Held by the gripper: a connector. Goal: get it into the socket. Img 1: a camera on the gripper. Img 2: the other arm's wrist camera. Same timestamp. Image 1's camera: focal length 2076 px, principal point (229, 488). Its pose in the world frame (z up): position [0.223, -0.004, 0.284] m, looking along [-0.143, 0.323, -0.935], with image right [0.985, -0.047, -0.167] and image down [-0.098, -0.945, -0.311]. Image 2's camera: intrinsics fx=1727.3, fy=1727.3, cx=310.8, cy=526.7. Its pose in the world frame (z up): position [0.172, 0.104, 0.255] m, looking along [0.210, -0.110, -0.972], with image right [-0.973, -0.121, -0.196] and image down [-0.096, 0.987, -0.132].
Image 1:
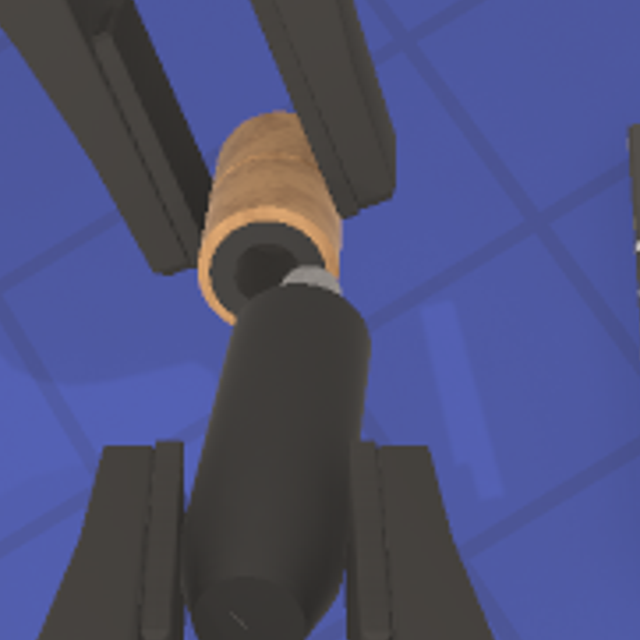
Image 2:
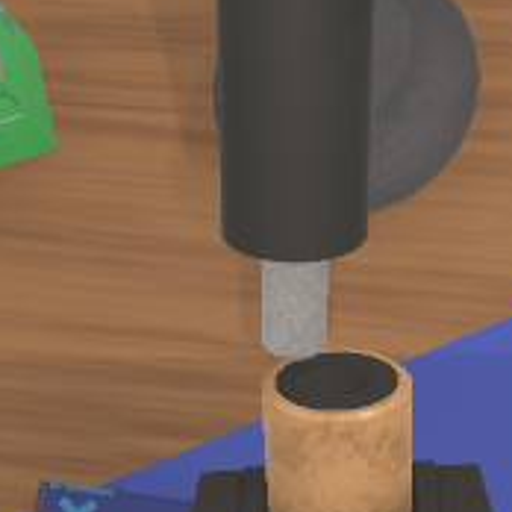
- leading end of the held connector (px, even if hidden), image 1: (311, 289)
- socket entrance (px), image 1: (267, 274)
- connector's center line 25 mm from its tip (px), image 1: (285, 428)
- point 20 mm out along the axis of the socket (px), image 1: (254, 380)
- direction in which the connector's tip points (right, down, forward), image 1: [0.12, -0.52, 0.84]
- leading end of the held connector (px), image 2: (294, 350)
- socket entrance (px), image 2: (336, 380)
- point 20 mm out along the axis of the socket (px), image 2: (330, 156)
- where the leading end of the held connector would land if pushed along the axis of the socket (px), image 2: (295, 371)
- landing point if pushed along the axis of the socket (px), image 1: (312, 280)
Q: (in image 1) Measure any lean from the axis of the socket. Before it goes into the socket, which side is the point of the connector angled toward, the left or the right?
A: It's angled toward the right.
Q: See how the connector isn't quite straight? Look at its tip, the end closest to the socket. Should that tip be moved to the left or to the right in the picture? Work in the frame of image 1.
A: Left
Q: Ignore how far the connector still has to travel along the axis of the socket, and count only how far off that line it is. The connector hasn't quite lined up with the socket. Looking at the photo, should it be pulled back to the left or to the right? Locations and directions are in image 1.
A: It should be pulled back to the left.
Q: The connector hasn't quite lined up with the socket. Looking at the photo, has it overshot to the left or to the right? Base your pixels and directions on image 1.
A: It has overshot to the right.
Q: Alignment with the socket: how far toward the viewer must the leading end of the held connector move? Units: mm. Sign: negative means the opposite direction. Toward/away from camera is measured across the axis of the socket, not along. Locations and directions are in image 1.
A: 0
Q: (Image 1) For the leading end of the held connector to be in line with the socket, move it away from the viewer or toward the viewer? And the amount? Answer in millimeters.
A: 0 mm
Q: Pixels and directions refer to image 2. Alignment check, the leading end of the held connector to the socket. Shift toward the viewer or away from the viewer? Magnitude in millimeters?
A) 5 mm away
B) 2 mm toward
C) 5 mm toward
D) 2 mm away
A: B
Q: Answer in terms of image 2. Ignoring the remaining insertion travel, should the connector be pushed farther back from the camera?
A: No.
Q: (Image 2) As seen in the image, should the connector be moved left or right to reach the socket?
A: Right
